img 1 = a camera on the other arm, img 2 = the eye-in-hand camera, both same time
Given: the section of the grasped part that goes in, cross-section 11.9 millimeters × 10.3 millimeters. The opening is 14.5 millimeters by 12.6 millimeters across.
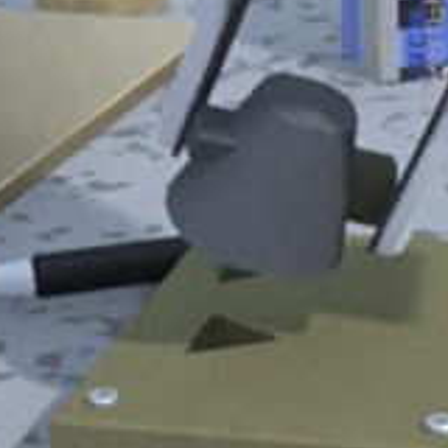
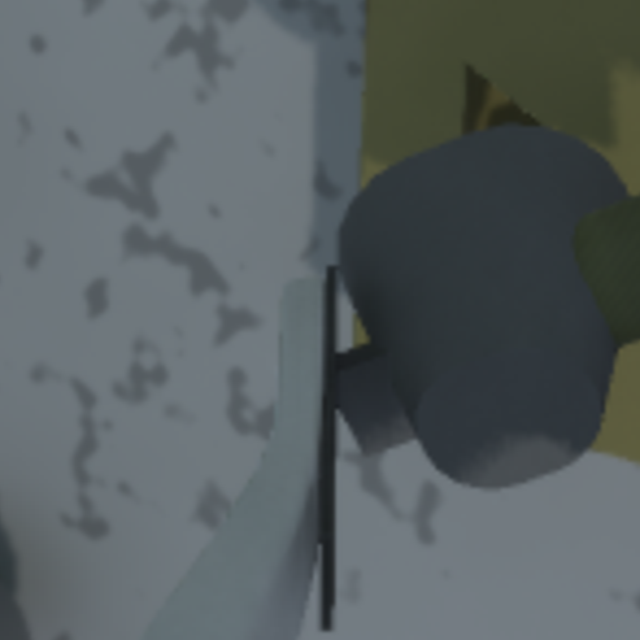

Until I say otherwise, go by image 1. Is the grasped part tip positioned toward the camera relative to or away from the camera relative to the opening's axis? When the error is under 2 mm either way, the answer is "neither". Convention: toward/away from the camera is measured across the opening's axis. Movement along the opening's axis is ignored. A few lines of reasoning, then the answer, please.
Image 1: tip at [237, 261], opening at [225, 334]
Image 2: tip at [482, 197], opening at [503, 145]
Let g be the gap along the axis, d the offset away from image 1's camera, and s the offset to the right in image 1
s ≈ 2.1 mm
In image 1 it looks 10.1 mm out along the axis: 0.91 g + 0.41 d = 10.1
In image 2 it looks 1.9 mm across the axis (down is positive): -0.83 d + 0.56 s = 1.9
Solving: g = 11.5 mm, d = -0.9 mm
=> neither
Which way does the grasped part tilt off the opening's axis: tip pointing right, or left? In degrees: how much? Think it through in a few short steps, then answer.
Tip at [237, 261]
20 mm back along its center line: [287, 151]
If it were straight, that would be at [231, 124]
The difference has a component of 53.6 px right
At about 7.44 px/mm, that's 53.6 / 7.44 = 7.2 mm
Its back end leans asin(7.2 / 20) = 21° that way, so its tip points left
=> 21° left
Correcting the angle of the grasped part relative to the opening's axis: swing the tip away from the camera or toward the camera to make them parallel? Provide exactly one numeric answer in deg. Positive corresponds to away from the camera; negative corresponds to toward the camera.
-18
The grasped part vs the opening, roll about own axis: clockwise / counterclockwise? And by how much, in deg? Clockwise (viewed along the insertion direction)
24° counterclockwise
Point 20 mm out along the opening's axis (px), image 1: [219, 202]
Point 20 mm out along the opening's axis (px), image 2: [421, 226]
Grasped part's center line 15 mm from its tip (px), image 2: [494, 303]
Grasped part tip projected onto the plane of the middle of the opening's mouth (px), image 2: [525, 152]
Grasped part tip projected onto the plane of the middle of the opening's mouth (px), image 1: [240, 336]
